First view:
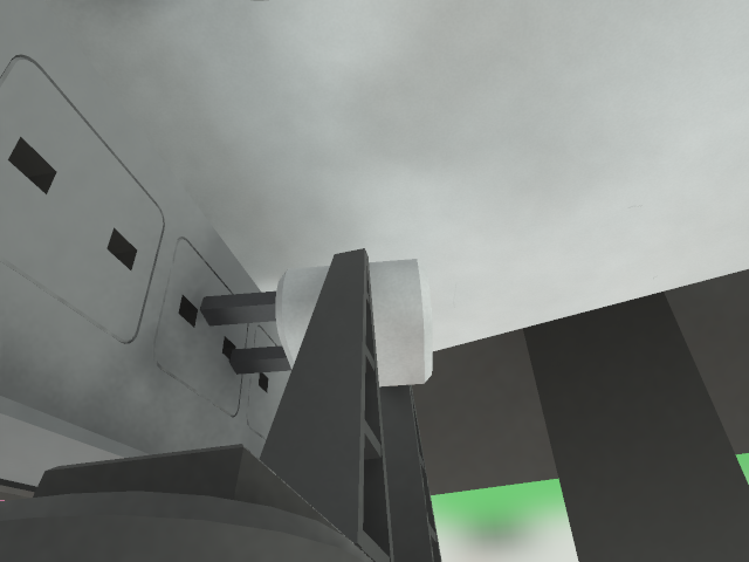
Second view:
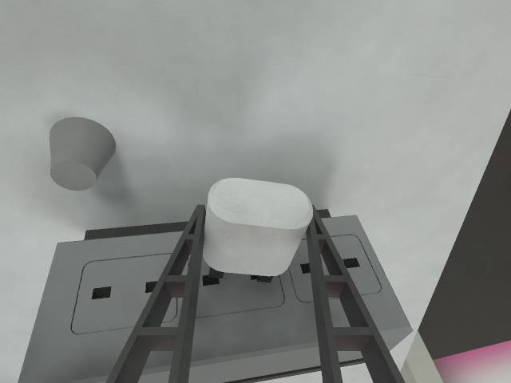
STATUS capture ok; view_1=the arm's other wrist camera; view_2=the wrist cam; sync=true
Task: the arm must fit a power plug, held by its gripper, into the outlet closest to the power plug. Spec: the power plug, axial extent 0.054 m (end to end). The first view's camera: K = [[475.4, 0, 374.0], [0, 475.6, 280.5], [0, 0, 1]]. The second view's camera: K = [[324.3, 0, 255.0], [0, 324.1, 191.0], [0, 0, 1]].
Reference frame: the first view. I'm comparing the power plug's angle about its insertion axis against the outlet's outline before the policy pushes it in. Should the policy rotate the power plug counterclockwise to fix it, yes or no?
Yes.
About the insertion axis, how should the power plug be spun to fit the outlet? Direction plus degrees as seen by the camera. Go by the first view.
CCW 9.8°
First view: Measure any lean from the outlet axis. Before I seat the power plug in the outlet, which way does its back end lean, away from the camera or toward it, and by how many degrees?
Away from the camera, by 5.2 degrees.
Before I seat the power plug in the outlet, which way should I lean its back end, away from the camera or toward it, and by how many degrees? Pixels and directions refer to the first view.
Toward the camera, by 5.2 degrees.
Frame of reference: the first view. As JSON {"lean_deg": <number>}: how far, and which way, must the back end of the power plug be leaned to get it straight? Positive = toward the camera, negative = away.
{"lean_deg": 5.2}
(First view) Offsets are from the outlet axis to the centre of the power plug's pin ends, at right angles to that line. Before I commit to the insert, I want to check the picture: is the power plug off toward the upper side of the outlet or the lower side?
It's off toward the lower side in the picture.
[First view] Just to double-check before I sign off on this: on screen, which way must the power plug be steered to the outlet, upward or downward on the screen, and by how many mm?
Upward, 2.0 mm
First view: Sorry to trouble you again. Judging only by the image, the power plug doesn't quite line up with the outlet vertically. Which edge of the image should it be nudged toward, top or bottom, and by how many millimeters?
Top, 2.0 mm
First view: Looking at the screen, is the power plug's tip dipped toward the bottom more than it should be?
No
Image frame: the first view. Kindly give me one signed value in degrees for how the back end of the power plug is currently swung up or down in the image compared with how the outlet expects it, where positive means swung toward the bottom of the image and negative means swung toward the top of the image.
+3.0°
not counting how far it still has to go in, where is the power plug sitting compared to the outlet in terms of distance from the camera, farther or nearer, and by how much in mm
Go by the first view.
farther, 1.4 mm
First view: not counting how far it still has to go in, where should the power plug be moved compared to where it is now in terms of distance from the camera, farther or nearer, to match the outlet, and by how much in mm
nearer, 1.4 mm
